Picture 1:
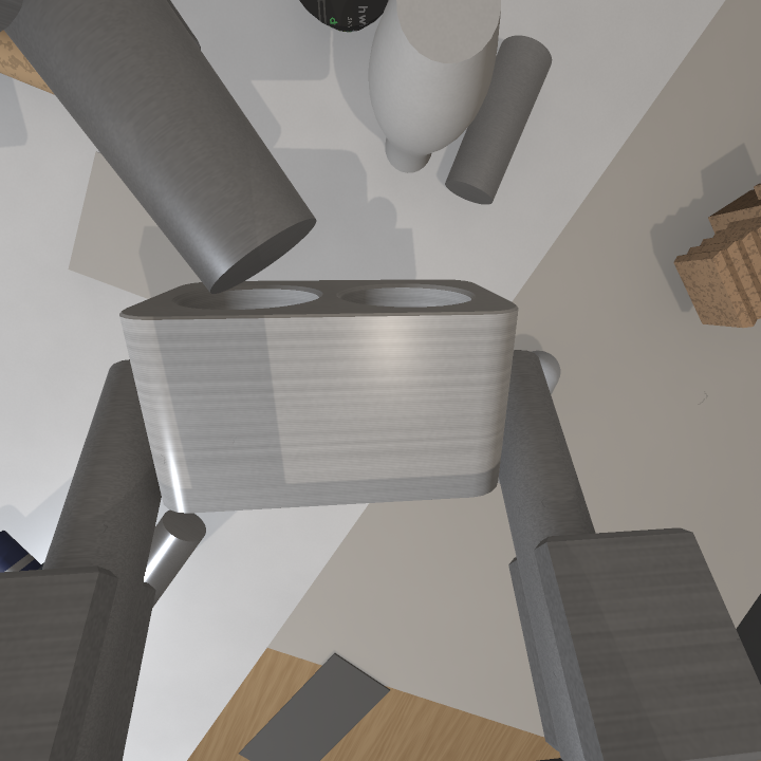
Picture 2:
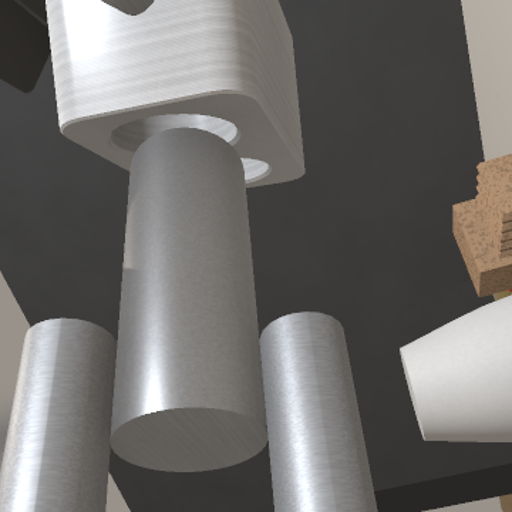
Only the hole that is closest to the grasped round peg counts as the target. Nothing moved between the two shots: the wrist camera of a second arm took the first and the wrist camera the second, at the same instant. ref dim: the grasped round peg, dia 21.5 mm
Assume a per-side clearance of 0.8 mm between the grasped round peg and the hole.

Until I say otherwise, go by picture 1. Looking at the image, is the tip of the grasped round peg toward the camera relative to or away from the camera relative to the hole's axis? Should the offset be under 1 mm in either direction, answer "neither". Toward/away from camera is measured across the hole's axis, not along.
neither
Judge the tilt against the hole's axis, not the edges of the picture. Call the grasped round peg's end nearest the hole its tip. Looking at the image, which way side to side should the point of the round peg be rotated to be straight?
Left
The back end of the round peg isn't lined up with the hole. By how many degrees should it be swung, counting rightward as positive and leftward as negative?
+31°
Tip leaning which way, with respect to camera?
Toward the camera.
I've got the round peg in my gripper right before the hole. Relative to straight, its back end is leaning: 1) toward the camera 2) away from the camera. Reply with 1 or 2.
2
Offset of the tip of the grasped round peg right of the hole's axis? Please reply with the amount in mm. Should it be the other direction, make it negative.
2.9
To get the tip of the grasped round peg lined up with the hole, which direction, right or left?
Left
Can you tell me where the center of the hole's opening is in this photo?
x=250, y=295
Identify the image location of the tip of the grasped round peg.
x=264, y=257
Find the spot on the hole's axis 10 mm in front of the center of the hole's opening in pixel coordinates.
x=243, y=233
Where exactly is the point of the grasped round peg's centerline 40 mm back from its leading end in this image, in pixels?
x=92, y=21
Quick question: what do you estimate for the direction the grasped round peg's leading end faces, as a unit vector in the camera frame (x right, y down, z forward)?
[0.56, 0.79, 0.24]
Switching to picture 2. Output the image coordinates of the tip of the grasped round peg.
x=188, y=176
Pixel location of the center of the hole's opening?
x=175, y=139
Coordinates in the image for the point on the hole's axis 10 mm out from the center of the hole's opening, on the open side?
x=180, y=193
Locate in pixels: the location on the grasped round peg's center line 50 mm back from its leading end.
x=190, y=411
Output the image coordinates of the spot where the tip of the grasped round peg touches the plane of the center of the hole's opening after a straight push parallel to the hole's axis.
x=184, y=143
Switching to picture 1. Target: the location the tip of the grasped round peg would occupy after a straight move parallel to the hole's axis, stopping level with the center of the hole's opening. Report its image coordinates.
x=268, y=294
